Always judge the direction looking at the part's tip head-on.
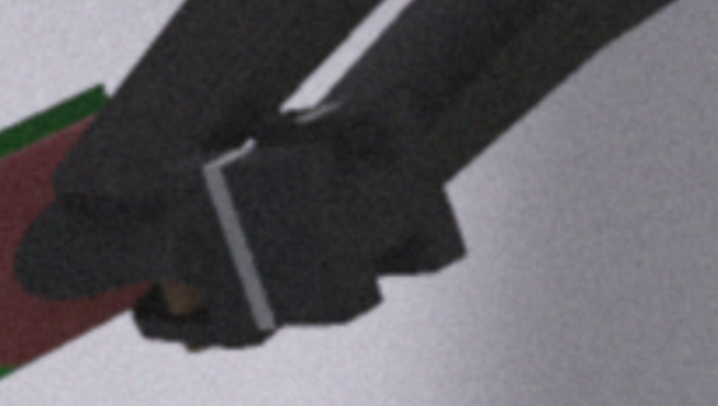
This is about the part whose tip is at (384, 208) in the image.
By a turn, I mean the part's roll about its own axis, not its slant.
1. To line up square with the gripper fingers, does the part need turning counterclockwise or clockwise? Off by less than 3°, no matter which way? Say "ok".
counterclockwise
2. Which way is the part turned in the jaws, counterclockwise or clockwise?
clockwise
